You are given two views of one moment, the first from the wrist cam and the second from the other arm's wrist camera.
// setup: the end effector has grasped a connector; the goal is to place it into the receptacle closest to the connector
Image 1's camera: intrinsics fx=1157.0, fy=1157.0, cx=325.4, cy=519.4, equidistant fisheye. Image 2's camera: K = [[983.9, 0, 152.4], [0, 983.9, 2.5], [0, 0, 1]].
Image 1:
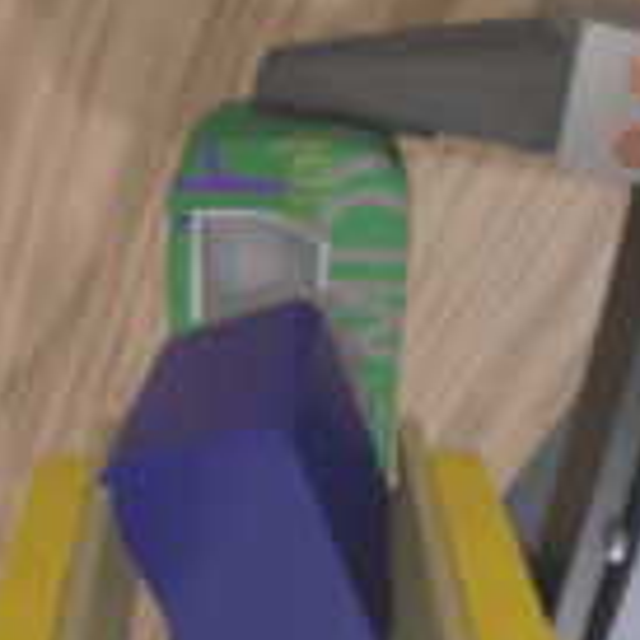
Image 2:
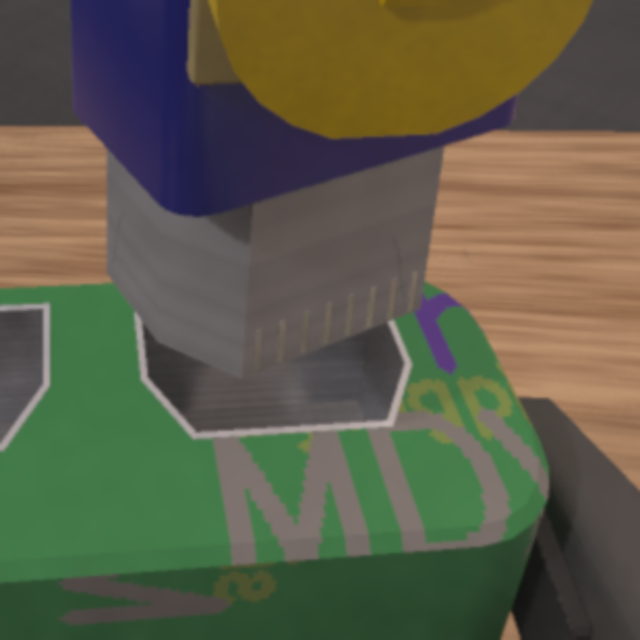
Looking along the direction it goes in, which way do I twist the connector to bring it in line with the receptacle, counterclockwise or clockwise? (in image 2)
Twist it 22° clockwise.
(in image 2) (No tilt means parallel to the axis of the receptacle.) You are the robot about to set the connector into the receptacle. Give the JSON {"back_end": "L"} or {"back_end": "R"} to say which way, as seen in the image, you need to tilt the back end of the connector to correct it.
{"back_end": "R"}
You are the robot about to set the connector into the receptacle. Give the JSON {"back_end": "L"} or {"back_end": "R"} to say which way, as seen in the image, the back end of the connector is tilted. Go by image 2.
{"back_end": "L"}
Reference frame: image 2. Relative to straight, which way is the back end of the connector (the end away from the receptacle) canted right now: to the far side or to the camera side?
Far side
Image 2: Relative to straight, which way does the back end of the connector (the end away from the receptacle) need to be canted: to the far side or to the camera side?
Camera side
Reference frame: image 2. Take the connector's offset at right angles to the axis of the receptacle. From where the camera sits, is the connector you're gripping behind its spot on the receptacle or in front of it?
In front
